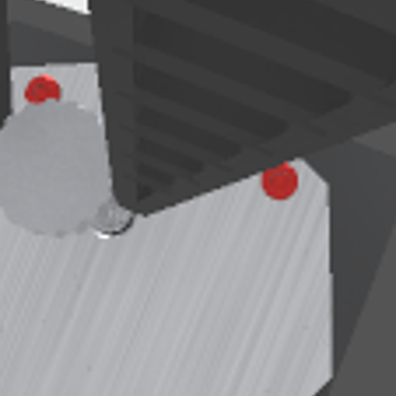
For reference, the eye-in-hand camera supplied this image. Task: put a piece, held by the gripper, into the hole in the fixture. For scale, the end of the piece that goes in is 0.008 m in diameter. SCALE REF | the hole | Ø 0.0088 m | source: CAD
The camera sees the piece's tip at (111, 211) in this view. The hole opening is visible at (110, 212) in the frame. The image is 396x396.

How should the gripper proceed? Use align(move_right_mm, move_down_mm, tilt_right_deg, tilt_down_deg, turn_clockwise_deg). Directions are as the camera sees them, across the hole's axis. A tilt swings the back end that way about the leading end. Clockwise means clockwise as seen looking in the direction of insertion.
align(-0.1, 0.1, 0, 0, 0)
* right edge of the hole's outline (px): (134, 211)
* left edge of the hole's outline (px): (87, 212)
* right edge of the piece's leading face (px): (131, 211)
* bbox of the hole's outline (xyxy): [87, 189, 134, 235]
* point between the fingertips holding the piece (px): (63, 163)
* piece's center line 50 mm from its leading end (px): (53, 167)
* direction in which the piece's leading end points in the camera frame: [0.18, 0.11, 0.98]
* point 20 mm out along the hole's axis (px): (91, 197)
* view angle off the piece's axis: 12°
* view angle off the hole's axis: 12°
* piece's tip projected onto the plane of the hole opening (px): (111, 212)
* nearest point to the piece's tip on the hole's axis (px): (110, 212)
